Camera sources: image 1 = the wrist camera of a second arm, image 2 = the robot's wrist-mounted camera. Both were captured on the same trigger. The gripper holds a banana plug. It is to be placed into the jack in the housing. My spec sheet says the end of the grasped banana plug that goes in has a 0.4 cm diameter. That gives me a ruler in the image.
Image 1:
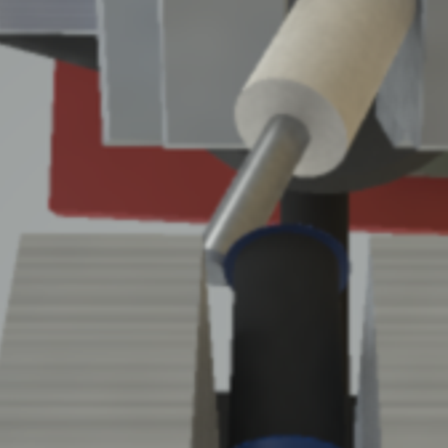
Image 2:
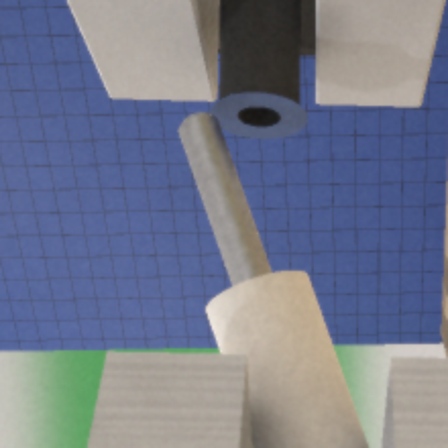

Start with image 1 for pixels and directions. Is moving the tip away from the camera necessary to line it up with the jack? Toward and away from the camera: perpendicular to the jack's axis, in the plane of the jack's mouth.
No

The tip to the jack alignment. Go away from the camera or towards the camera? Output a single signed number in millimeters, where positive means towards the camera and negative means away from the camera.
2
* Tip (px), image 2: (196, 120)
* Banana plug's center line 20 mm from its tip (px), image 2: (264, 313)
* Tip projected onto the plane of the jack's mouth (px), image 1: (209, 286)

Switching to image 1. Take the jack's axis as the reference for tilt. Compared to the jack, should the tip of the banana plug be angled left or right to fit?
Right.

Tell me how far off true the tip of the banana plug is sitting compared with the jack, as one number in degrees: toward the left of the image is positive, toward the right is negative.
20°
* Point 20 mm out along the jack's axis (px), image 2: (255, 316)
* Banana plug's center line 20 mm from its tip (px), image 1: (298, 114)
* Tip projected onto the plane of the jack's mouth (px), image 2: (196, 105)
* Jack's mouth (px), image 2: (259, 116)
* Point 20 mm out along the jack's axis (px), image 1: (287, 98)
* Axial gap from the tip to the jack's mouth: 1 mm

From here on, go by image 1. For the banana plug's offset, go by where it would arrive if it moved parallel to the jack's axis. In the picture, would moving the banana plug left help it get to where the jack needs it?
No

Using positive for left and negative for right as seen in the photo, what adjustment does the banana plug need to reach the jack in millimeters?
-6 mm
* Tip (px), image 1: (210, 272)
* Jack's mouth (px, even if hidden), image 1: (286, 270)

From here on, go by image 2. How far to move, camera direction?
1 mm away from the camera.
